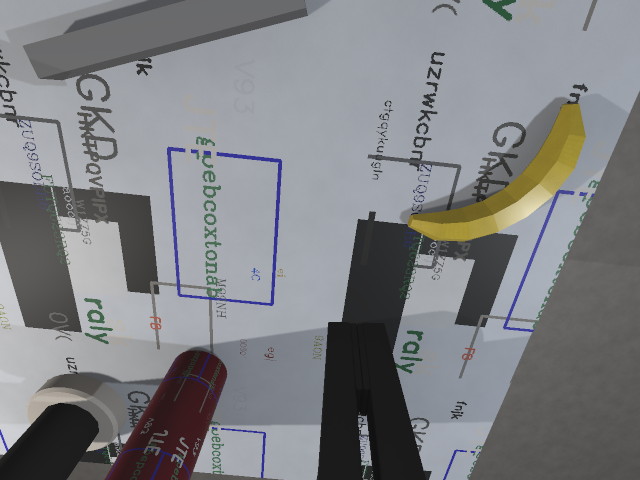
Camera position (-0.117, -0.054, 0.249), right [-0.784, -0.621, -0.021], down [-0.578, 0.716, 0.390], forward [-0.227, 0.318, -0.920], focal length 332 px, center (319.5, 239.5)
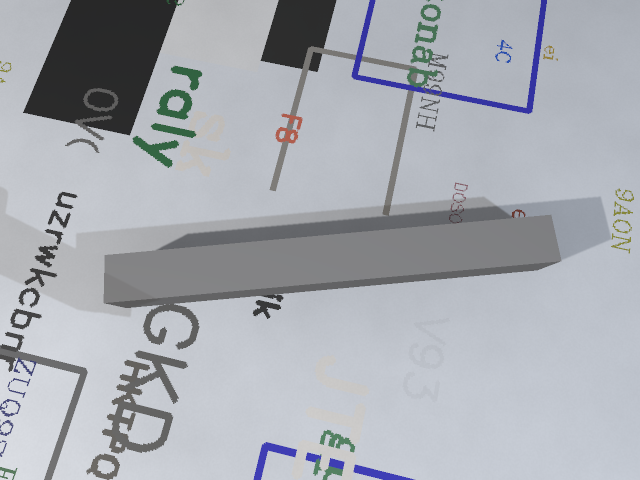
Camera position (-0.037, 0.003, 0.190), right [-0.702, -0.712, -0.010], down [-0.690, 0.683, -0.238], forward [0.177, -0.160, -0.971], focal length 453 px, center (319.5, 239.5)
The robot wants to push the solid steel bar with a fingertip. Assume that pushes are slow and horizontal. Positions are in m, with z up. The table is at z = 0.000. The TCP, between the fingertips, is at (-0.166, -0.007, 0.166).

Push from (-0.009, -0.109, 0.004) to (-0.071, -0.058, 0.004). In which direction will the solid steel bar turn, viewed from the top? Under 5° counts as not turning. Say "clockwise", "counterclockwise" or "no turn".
clockwise
